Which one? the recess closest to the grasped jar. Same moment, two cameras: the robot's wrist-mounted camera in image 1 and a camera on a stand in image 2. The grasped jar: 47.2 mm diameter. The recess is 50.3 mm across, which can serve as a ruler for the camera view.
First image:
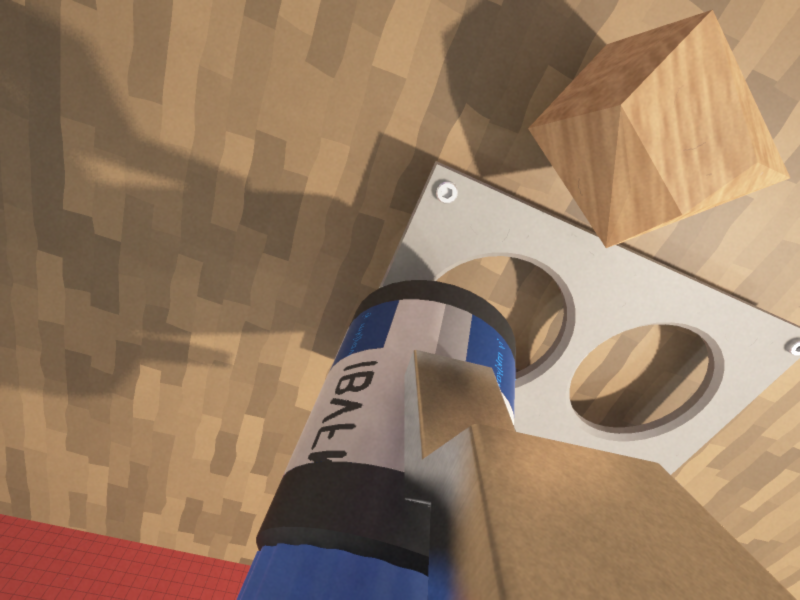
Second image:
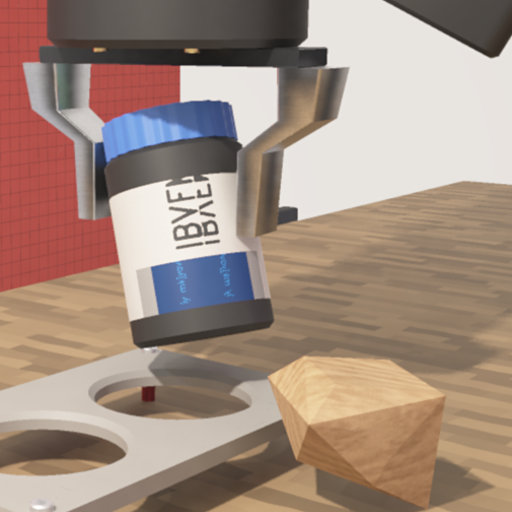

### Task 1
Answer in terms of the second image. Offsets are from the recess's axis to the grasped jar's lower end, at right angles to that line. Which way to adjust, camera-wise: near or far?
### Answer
Near.

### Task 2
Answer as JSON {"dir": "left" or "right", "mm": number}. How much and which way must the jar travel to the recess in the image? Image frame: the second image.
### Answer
{"dir": "left", "mm": 10.1}

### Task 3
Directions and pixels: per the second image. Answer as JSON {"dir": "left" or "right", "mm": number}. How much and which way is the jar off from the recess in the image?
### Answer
{"dir": "right", "mm": 10.1}

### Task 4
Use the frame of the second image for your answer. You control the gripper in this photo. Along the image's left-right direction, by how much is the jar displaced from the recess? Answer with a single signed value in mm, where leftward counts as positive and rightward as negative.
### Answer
-10.1 mm

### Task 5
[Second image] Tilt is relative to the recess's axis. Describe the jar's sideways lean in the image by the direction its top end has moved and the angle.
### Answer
Left, 11°

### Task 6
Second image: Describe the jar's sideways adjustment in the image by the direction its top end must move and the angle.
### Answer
Right, 11°

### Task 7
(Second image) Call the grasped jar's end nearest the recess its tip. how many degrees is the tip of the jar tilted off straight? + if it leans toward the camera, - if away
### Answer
+16°

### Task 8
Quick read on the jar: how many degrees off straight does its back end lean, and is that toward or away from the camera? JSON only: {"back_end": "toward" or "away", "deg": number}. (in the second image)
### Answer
{"back_end": "away", "deg": 16}
